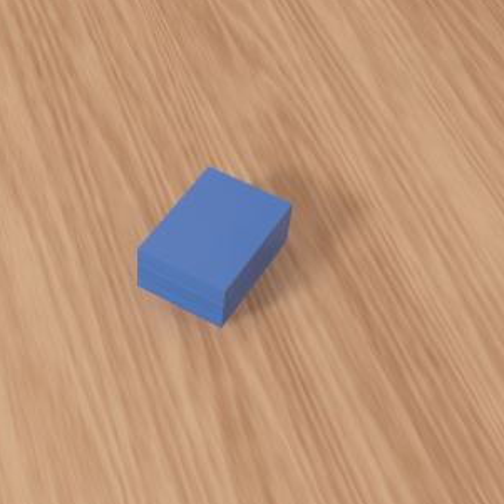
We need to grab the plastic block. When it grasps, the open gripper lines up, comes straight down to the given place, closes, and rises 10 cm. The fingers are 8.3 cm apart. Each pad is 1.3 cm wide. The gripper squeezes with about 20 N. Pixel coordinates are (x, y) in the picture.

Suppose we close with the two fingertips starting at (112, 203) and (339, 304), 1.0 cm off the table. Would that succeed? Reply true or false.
true
